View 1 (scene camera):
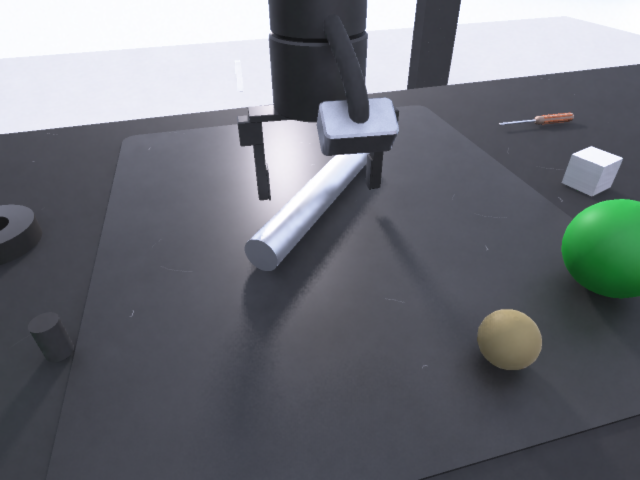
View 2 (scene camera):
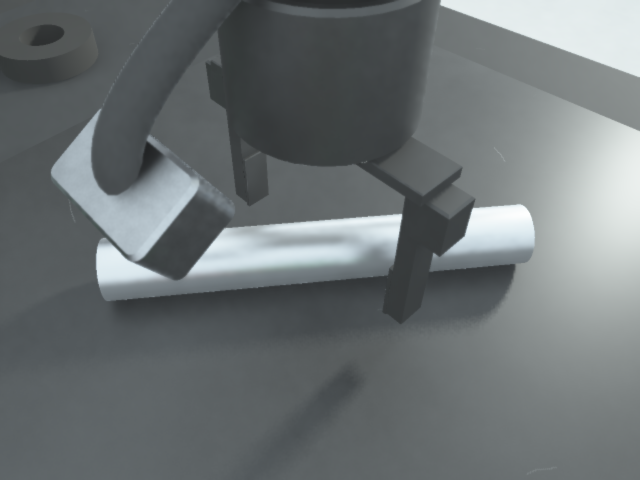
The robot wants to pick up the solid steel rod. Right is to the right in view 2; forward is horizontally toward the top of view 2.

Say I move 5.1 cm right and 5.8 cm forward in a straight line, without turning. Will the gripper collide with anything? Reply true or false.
true
